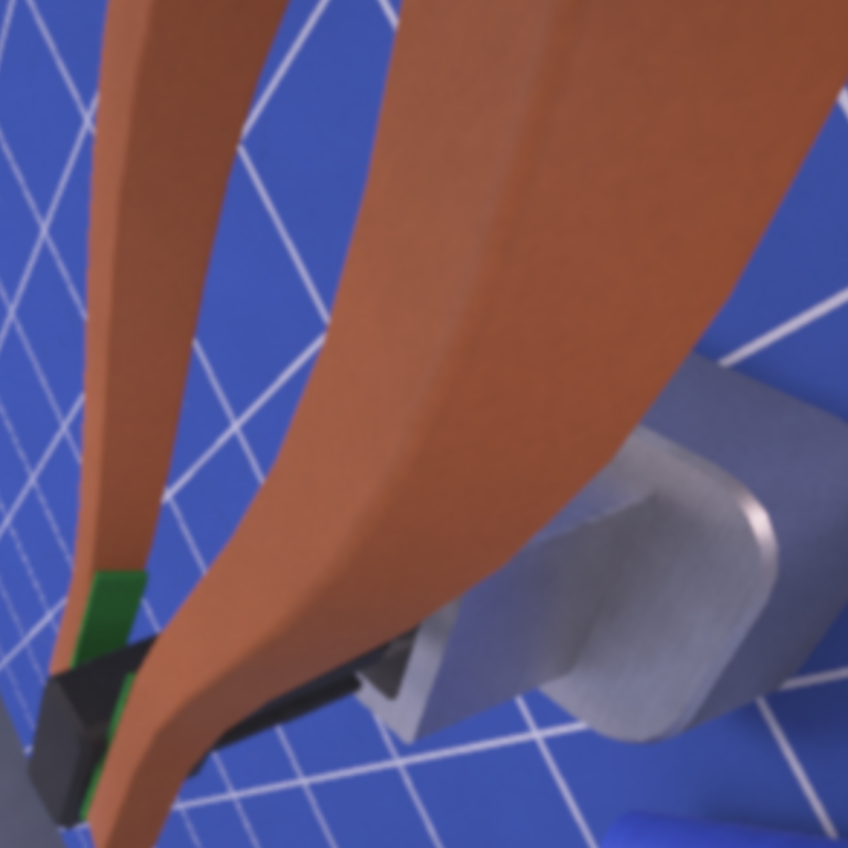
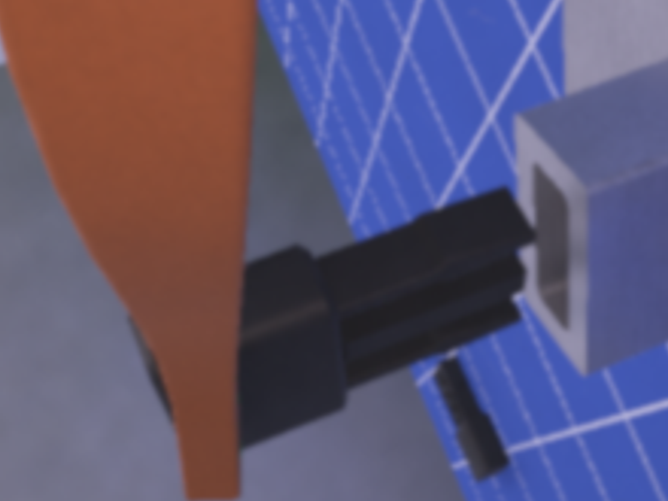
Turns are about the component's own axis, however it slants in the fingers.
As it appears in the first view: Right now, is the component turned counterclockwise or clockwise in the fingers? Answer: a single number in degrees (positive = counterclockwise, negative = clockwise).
-13
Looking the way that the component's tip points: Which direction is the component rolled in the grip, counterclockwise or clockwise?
clockwise
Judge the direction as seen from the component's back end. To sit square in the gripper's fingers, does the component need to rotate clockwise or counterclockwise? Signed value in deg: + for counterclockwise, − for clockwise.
13
